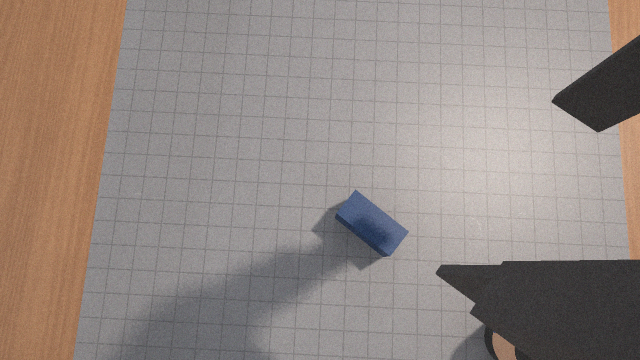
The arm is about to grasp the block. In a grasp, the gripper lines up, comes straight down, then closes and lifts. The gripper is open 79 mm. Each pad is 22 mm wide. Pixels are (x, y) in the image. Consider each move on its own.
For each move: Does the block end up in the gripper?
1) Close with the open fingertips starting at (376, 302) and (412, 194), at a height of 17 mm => Yes
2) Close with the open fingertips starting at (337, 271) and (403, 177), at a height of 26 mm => Yes
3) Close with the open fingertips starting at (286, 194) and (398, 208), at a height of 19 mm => No
